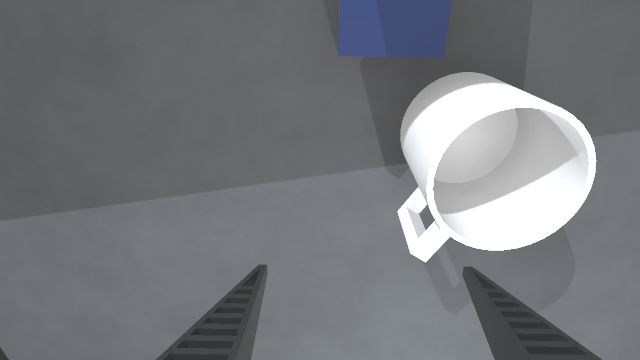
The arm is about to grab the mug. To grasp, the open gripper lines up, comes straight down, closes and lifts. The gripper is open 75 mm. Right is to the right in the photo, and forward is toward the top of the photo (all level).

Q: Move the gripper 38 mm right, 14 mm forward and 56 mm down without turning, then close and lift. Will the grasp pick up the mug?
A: No

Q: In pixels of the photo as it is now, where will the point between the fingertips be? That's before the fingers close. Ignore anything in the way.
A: (434, 177)
